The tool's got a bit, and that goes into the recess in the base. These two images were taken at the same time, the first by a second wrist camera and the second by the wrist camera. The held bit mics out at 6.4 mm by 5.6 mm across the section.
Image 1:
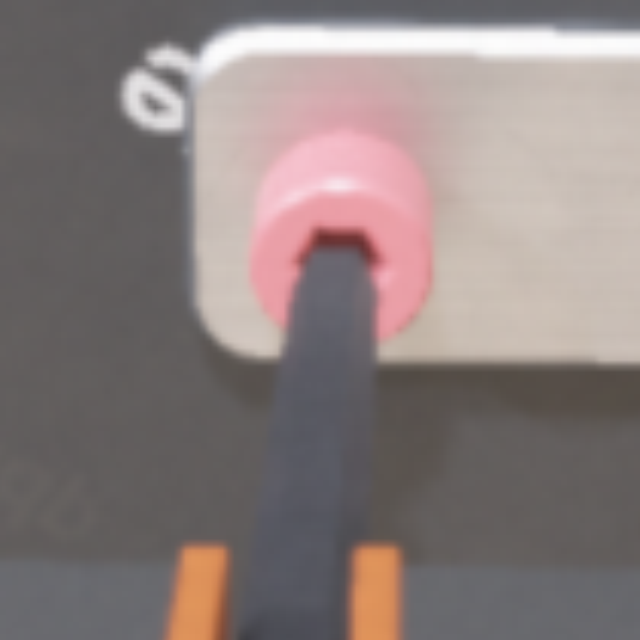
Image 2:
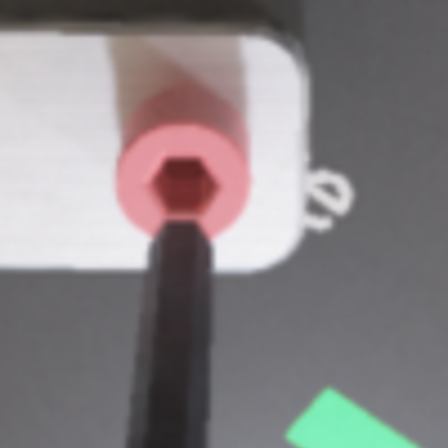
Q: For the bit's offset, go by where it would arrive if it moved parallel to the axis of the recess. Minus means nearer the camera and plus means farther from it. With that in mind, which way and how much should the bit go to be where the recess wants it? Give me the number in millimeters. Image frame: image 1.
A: +2.6 mm
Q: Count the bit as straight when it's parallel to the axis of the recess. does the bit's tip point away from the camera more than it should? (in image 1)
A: yes
